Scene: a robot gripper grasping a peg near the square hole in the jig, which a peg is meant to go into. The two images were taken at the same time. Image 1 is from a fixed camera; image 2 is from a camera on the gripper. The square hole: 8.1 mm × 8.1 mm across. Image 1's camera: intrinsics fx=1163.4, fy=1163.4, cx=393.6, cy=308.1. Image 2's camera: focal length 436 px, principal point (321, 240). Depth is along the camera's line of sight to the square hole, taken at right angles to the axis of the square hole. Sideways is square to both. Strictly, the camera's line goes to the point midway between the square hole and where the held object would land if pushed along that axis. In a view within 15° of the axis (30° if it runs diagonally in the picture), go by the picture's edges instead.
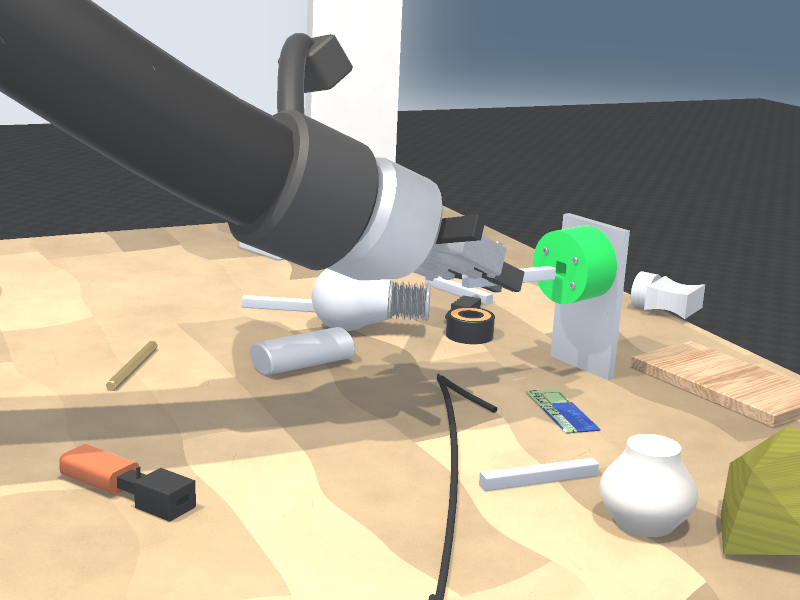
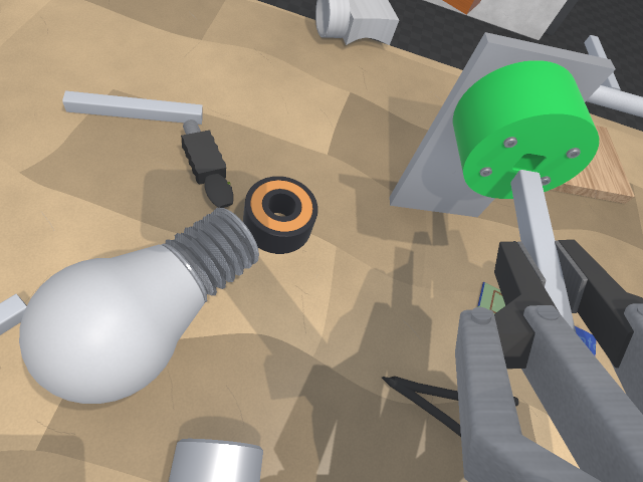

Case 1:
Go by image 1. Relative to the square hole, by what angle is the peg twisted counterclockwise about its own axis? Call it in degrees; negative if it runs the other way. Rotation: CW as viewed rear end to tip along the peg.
5

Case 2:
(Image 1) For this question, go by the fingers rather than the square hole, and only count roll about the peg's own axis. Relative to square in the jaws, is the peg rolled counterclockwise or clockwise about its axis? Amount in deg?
Clockwise, 12°

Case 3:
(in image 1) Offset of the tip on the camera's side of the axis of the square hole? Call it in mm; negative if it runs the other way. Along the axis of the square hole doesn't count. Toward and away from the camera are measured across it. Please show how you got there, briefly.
Image 1: tip at (551, 272), square hole at (560, 269)
Image 2: tip at (524, 178), square hole at (529, 163)
Let g be the gap along the axis, d the offset away from image 1's camera, and s the offset downward in image 1
s ≈ 1.0 mm
In image 1 it looks 5.6 mm out along the axis: 0.7 g + 0.71 d = 5.6
In image 2 it looks 4.5 mm out along the axis: 0.8 g - 0.21 d + 0.56 s = 4.5
Solving: g = 5.6 mm, d = 2.4 mm
Final answer: -2.4

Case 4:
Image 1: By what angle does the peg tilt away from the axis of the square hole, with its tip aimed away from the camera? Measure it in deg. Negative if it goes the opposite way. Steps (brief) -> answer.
If it were straight, the peg would be seen about 45° from end-on
It's seen about 51° from end-on
Its rear end leans 51 - 45 = 6° away from the camera, so its tip points towards the camera
Final answer: -6

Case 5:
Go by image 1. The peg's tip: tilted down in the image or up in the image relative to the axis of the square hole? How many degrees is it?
Down, 5°

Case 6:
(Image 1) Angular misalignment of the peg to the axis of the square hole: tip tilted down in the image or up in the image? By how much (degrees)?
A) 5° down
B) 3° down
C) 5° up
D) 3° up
A
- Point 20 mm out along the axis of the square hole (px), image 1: (536, 274)
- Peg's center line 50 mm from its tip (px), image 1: (481, 279)
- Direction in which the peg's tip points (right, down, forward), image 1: [0.85, -0.09, 0.52]
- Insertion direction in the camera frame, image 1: [0.78, -0.17, 0.60]
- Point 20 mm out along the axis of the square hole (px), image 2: (543, 210)
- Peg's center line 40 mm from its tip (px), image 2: (545, 278)
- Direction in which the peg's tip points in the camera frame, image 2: [0.12, -0.81, 0.57]
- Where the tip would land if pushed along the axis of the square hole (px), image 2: (521, 165)
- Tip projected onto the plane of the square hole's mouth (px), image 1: (558, 271)

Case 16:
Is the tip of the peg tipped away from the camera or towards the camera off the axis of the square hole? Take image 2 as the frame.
Away

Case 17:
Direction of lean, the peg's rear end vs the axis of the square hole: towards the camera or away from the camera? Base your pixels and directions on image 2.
Towards
